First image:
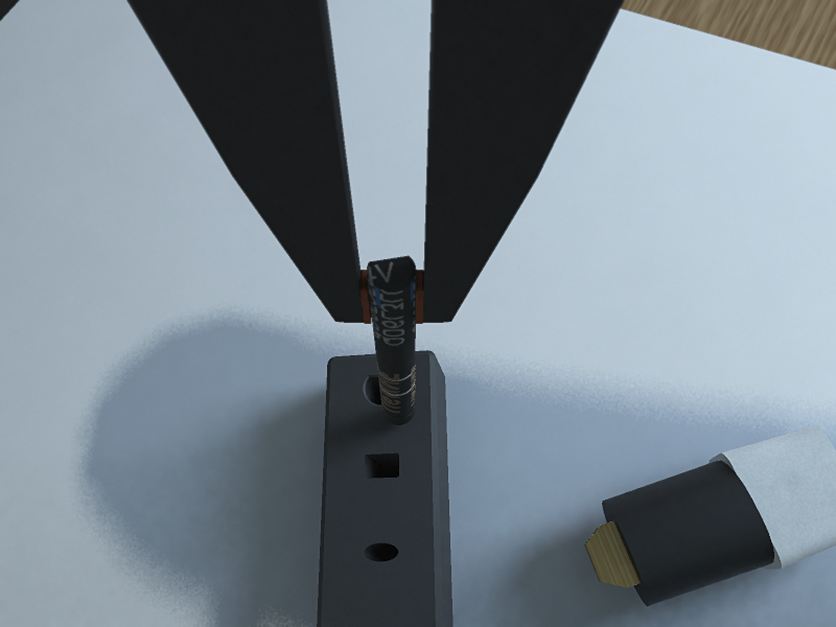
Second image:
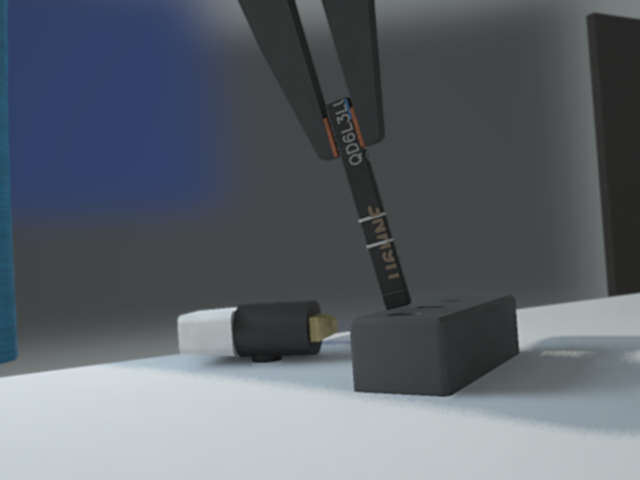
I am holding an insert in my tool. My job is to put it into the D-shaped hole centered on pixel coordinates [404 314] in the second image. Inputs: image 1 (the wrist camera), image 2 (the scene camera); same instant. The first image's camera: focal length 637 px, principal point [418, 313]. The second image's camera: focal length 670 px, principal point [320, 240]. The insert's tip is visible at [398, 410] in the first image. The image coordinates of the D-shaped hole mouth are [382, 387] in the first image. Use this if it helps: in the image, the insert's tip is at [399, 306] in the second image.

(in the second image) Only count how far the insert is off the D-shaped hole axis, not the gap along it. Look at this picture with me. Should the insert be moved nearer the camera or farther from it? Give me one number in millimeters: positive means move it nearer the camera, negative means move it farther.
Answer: +11.4 mm

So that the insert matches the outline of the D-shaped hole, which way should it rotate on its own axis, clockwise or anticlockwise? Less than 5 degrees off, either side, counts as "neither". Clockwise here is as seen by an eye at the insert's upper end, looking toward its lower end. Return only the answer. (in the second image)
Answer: clockwise

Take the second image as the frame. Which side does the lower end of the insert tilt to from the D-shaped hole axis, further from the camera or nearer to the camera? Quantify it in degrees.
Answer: further, 3 degrees

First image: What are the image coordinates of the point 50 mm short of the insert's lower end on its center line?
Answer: [395, 347]

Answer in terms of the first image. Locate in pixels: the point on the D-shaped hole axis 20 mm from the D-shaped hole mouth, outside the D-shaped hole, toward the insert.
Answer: [369, 371]

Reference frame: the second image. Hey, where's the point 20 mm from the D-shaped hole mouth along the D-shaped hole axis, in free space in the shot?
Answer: [400, 265]

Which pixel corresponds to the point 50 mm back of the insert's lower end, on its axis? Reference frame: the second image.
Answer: [365, 193]

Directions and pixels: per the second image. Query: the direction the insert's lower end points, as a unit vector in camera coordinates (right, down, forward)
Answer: [0.28, 0.96, 0.00]

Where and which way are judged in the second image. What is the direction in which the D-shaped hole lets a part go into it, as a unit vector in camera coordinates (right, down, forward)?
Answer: [0.07, 1.00, -0.02]

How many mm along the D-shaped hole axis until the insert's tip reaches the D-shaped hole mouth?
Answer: 2.3 mm

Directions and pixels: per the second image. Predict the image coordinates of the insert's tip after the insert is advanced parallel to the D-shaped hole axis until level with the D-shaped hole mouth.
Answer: [399, 312]

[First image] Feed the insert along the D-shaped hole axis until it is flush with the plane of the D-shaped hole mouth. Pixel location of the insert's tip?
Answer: [399, 411]
